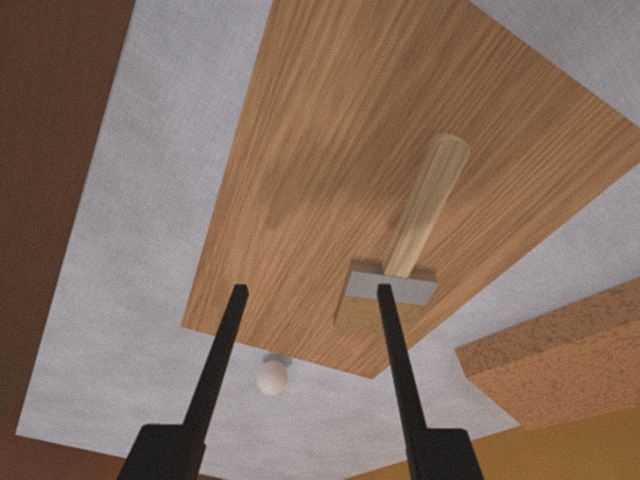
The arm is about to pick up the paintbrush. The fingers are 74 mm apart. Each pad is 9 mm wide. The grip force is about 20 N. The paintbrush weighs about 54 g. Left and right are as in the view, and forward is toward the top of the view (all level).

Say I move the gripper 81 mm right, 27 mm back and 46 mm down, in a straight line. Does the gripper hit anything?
Yes.
